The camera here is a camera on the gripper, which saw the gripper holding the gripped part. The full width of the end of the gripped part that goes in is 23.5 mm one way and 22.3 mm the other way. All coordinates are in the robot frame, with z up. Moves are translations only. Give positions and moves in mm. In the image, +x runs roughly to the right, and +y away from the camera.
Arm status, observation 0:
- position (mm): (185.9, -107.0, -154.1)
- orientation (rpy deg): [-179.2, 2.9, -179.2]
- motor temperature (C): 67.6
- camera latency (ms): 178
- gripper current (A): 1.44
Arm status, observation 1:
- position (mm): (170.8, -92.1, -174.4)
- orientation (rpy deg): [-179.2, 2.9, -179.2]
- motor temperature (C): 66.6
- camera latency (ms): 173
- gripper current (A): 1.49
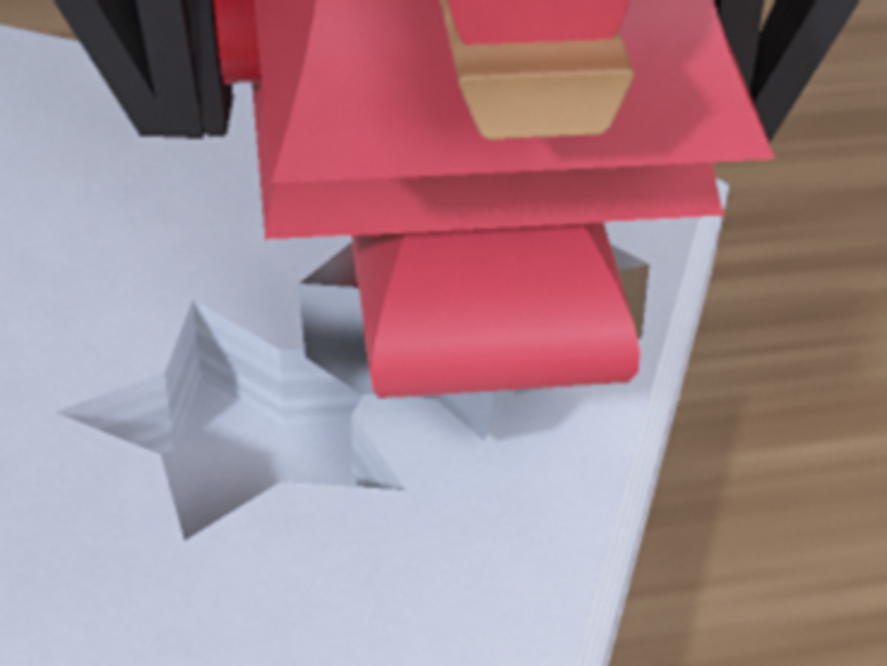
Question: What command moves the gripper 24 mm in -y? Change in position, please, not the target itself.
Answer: (0.0, -24.0, 0.0)
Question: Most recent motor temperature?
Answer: 66.6 C
